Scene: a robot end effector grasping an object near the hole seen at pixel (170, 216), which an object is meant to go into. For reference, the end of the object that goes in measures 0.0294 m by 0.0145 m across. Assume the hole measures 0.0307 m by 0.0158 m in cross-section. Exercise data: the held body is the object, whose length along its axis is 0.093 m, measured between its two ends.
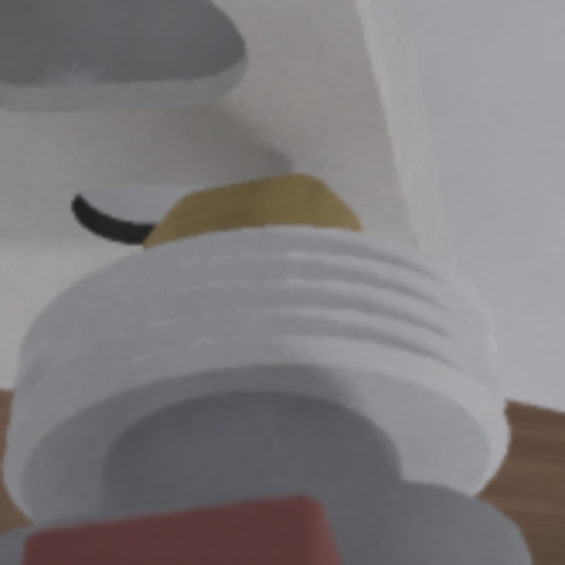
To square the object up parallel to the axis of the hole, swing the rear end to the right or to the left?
left

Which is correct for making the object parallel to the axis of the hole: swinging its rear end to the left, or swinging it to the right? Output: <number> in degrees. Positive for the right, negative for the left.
-6

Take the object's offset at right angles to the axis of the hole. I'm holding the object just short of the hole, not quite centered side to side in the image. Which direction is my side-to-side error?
Rightward.

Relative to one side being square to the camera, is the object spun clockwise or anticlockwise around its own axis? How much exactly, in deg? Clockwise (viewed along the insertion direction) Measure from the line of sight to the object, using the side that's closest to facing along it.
anticlockwise, 14°

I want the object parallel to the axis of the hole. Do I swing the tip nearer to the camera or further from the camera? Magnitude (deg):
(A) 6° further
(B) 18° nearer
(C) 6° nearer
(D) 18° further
B

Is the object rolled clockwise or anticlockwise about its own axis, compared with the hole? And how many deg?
0°

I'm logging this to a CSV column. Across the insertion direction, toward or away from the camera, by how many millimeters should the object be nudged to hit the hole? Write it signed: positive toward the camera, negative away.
-17.7

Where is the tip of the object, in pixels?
[251, 215]

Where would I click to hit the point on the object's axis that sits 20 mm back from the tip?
[251, 325]

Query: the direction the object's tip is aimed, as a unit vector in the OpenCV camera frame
[0.00, -0.83, 0.56]

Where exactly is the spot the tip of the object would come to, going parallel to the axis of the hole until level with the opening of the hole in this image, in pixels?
[260, 164]

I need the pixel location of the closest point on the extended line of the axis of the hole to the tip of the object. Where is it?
[161, 263]

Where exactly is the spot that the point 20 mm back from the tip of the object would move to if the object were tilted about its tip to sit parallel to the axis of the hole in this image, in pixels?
[229, 350]
